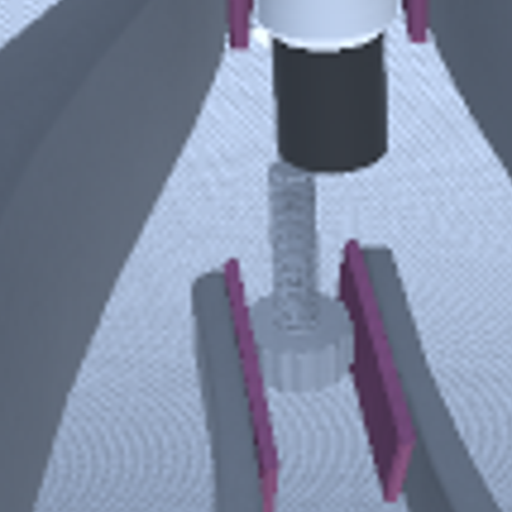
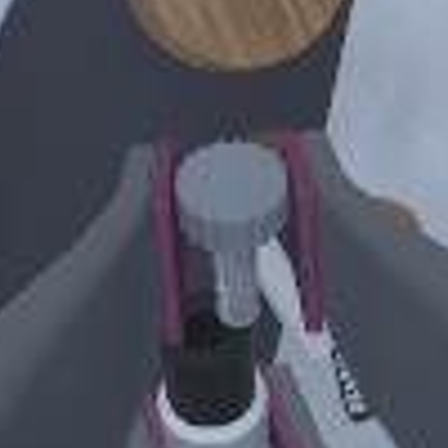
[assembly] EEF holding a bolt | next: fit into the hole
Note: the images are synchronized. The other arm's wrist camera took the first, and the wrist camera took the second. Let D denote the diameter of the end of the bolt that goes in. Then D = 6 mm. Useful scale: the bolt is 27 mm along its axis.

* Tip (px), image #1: (291,166)
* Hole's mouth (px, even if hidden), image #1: (332,148)
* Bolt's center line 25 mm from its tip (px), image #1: (297,345)
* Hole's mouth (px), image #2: (202,325)
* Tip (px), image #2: (238,311)
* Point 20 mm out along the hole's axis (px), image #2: (190,230)
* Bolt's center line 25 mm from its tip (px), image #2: (231,191)
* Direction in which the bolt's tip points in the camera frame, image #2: [0.07, 0.69, 0.72]
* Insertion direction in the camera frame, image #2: [0.10, 0.71, 0.70]
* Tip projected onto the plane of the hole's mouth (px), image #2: (239,319)
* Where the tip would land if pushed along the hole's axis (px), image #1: (290,152)
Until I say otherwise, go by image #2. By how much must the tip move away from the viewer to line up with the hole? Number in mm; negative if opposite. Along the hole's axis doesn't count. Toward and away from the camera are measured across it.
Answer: 0
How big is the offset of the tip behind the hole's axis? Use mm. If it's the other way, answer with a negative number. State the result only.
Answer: 0
